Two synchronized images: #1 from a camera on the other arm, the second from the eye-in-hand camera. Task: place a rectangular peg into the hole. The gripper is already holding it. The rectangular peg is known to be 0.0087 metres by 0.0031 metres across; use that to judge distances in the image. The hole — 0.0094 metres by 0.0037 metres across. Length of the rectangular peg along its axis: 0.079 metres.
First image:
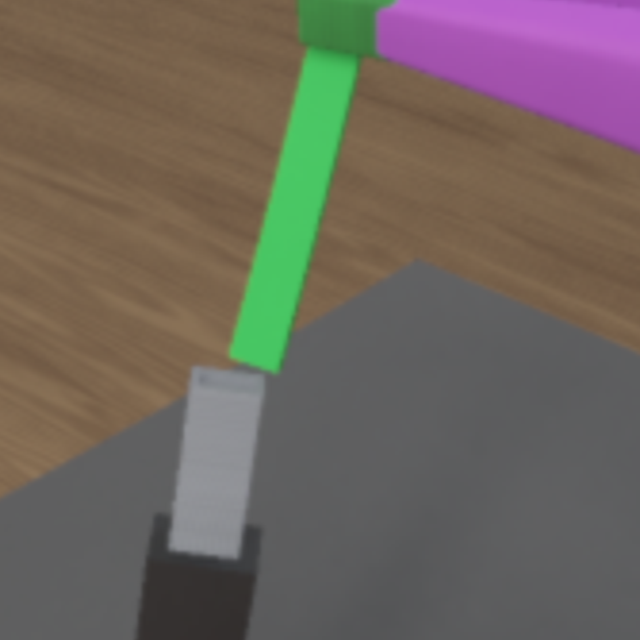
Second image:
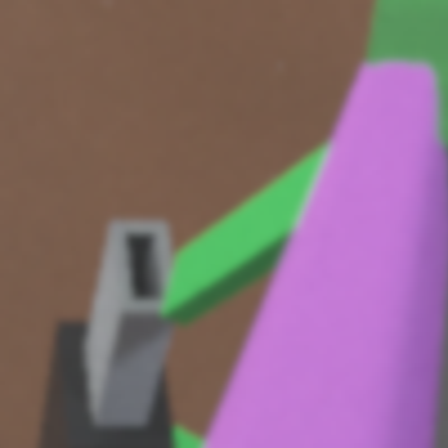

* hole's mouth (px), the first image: (227, 381)
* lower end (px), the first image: (255, 363)
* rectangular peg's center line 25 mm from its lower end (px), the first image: (294, 218)
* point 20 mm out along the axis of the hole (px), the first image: (240, 273)
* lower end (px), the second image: (181, 290)
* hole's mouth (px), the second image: (144, 265)
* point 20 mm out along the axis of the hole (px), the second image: (167, 173)
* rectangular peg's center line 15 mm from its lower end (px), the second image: (247, 245)
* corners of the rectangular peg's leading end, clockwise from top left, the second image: (177, 253), (200, 264), (184, 327), (160, 315)
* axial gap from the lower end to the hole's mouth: 2 mm
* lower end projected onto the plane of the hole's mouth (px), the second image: (178, 297)
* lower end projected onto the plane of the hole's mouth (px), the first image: (254, 373)
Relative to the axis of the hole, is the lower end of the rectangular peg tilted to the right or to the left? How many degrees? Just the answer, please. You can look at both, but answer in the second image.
21° left
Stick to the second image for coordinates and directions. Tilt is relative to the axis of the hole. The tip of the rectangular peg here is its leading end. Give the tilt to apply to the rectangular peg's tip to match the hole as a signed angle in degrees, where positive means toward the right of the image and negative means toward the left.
+21°
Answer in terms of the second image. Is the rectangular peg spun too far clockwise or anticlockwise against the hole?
clockwise
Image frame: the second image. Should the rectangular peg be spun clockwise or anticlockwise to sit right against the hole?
anticlockwise
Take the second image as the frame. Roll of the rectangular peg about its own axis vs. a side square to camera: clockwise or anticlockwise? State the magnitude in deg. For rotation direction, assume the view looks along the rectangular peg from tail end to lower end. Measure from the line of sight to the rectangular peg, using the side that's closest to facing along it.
34° anticlockwise
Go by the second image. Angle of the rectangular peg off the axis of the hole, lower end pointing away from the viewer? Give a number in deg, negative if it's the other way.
2
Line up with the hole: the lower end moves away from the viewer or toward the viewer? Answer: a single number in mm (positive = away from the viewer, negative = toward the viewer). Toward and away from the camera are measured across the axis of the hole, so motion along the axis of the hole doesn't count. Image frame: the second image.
3
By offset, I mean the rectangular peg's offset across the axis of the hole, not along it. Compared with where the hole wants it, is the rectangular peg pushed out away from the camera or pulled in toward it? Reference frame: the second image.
Pulled in
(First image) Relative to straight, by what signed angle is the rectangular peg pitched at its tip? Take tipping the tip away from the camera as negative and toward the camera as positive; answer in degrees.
+19°
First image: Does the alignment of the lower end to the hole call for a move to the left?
yes
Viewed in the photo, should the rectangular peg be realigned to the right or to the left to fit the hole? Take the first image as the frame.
Left
